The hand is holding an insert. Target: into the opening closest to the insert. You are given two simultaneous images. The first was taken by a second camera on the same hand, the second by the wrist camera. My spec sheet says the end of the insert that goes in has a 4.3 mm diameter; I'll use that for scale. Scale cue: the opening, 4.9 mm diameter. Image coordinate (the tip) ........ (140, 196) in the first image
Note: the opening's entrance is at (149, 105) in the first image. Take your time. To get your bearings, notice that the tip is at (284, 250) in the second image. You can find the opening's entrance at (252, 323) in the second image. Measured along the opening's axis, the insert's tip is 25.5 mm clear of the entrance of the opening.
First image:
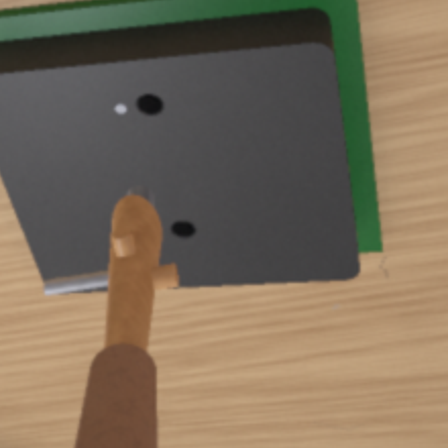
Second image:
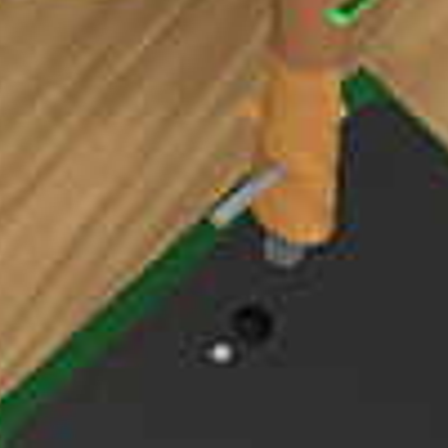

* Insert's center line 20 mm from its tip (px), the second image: (296, 151)
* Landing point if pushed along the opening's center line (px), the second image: (252, 296)
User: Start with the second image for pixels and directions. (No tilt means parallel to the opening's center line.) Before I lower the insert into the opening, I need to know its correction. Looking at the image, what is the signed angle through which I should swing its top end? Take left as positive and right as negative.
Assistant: -4°
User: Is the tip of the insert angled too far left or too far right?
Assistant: Too far right
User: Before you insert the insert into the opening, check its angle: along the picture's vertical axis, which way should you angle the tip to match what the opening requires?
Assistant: Up
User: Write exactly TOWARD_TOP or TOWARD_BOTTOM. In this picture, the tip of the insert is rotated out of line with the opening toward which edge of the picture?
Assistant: TOWARD_BOTTOM
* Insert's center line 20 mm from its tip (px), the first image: (132, 272)
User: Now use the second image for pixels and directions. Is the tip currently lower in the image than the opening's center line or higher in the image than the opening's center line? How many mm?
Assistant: Higher, 3.5 mm
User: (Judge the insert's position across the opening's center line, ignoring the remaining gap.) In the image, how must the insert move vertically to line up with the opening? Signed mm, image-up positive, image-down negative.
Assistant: -3.5 mm
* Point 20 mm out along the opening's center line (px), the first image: (133, 183)
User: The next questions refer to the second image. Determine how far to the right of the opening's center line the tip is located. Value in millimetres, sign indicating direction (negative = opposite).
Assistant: 0.0
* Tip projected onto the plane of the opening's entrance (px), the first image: (160, 93)
